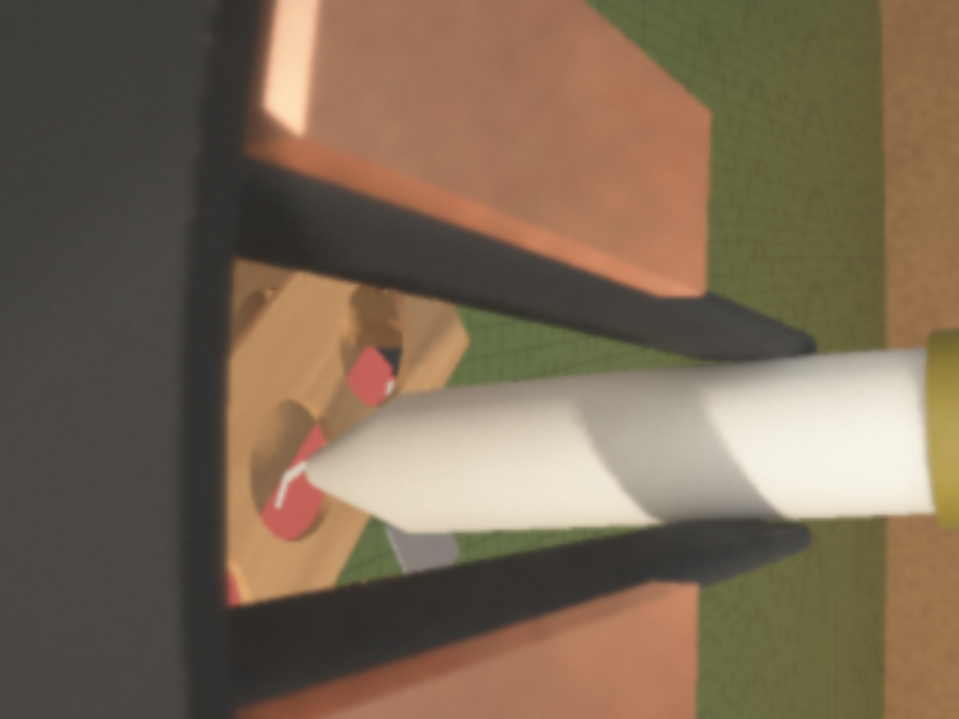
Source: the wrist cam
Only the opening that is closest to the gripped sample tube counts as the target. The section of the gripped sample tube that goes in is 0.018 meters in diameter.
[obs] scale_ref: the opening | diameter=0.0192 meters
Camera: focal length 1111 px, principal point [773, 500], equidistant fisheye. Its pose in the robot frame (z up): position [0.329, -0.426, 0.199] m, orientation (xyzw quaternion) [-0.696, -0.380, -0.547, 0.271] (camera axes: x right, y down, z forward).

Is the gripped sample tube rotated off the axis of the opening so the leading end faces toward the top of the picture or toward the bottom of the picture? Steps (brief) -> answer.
Leading end at [315, 469]
50 mm back along its center line: [658, 446]
If it were straight, that would be at [659, 481]
The difference has a component of 35.2 px toward the top of the picture
At about 8.66 px/mm, that's 35.2 / 8.66 = 4.1 mm
Its back end leans asin(4.1 / 50) = 5° that way, so its leading end points toward the bottom of the picture
=> Down
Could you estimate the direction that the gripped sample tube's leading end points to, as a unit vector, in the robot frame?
[0.07, -0.04, -1.00]
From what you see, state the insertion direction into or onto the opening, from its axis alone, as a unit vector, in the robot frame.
[0.00, 0.00, -1.00]
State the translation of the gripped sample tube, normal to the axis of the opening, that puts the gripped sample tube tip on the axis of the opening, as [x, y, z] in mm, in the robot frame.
[-0.8, -1.5, 0.0]
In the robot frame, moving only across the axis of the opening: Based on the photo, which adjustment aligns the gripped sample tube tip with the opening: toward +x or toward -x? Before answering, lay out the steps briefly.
Move toward the bottom of the picture ≈ 0.2 mm, along [0.83, -0.56, 0.00]
Move away from the viewer ≈ -1.7 mm, along [0.56, 0.83, 0.00]
x: 0.2 × 0.83 + -1.7 × 0.56 = -0.8 mm
=> -x
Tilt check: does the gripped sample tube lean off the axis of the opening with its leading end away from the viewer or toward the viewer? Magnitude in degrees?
0 degrees
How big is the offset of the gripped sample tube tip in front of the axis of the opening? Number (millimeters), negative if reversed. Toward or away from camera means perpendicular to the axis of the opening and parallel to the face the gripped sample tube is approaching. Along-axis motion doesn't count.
-1.7
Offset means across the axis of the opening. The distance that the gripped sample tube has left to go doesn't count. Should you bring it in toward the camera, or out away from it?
In toward the camera
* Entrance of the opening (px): [295, 470]
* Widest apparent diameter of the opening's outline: 142 px
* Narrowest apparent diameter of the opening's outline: 88 px
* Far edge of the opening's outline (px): [337, 471]
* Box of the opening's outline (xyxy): [250, 399, 337, 541]
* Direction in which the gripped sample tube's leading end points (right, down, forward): [-0.96, 0.04, 0.26]
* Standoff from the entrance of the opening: 2.2 mm
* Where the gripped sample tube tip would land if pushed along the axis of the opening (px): [303, 469]
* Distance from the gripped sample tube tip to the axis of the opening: 1.7 mm
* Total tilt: 5 degrees
